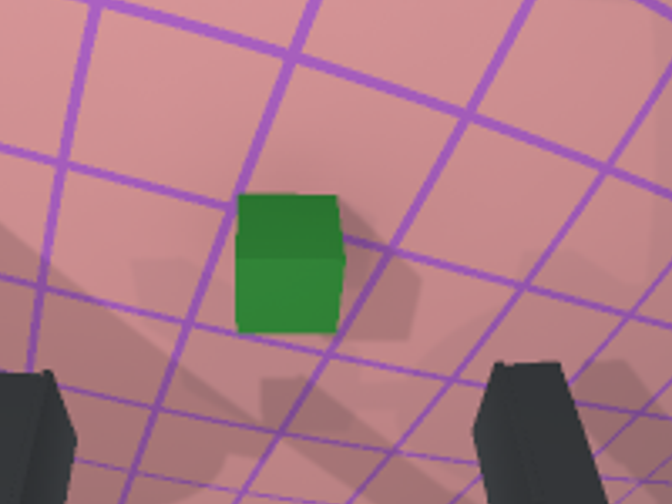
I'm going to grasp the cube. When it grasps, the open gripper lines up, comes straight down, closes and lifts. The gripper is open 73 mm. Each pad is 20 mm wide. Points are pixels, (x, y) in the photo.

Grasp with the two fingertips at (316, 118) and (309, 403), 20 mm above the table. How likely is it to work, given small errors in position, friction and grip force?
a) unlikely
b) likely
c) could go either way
c
